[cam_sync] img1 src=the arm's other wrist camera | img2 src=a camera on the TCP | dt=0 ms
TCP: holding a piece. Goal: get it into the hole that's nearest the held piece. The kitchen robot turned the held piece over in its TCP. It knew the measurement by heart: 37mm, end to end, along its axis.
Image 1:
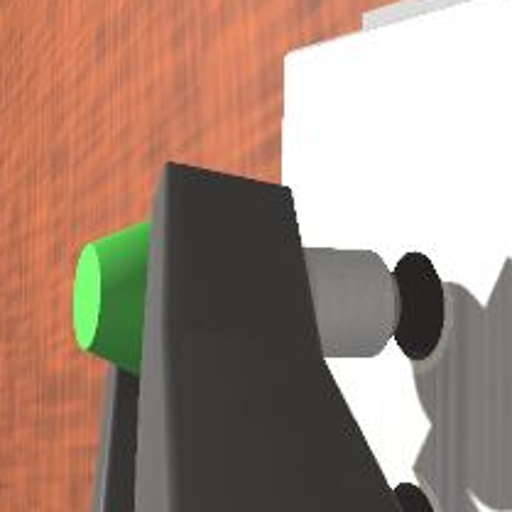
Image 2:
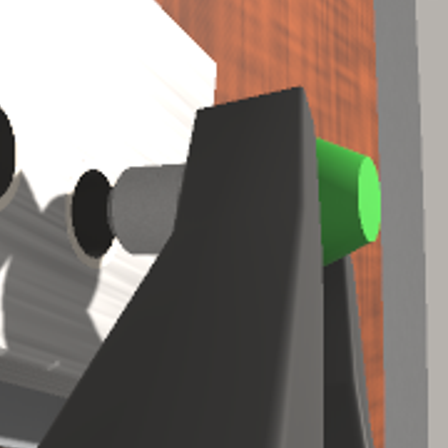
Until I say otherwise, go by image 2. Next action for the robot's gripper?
It's lined up and straight, so slide it straight in.
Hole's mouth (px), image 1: [414, 305]
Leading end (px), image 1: [381, 303]
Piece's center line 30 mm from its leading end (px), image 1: [149, 297]
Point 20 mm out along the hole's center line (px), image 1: [268, 302]
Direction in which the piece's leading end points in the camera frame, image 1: [0.93, 0.11, 0.34]
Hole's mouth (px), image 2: [95, 213]
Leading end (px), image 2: [122, 211]
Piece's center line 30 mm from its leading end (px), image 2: [317, 202]
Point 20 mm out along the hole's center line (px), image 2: [217, 208]
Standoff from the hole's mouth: 4.7 mm
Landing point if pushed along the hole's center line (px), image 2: [95, 212]
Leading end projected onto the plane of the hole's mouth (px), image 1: [414, 304]

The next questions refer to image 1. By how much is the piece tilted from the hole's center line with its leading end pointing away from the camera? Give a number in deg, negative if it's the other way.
0
